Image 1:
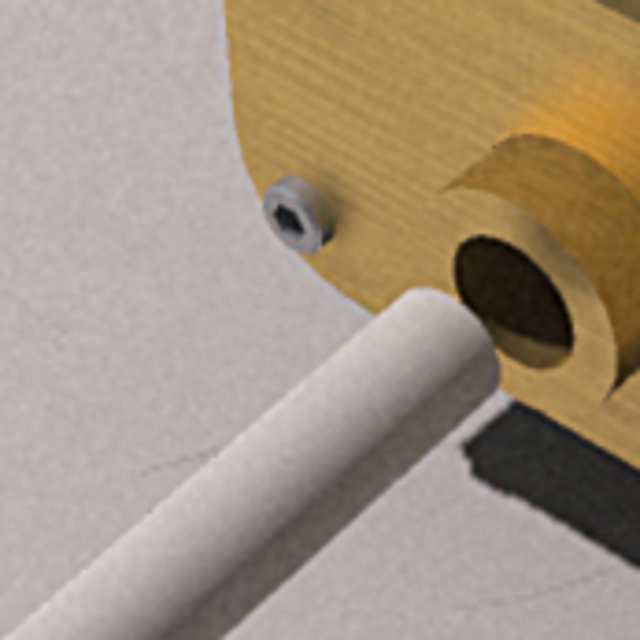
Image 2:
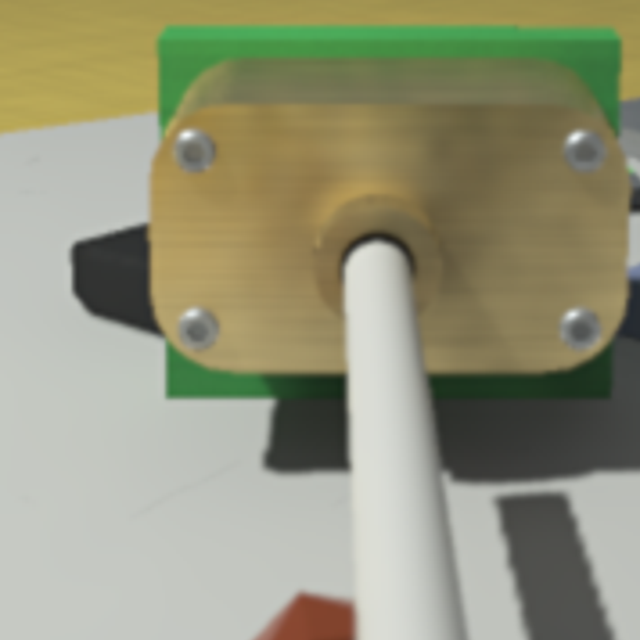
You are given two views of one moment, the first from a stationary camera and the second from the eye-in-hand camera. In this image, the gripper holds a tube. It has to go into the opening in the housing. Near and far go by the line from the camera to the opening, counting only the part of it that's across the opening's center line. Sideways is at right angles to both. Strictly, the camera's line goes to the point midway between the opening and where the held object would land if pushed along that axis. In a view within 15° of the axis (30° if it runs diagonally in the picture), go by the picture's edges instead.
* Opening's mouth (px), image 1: [513, 303]

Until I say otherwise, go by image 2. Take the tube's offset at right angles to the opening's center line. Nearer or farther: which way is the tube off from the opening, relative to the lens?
Nearer
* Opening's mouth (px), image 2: [377, 268]
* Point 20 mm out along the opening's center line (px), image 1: [269, 507]
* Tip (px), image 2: [377, 274]
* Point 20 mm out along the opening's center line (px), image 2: [376, 324]

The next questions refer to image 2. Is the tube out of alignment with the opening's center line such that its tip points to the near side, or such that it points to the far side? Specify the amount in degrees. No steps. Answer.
Far side, 0.6°

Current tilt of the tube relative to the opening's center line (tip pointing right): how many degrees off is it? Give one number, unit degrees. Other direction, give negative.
-1.9

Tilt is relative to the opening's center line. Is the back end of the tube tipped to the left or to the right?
right
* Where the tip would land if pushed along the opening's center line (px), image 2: [377, 260]
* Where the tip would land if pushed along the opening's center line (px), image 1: [513, 290]
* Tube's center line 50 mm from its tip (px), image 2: [393, 442]
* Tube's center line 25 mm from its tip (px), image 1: [141, 615]
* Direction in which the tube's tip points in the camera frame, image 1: [0.61, -0.59, 0.53]
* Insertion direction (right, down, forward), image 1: [0.64, -0.58, 0.51]
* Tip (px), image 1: [448, 344]
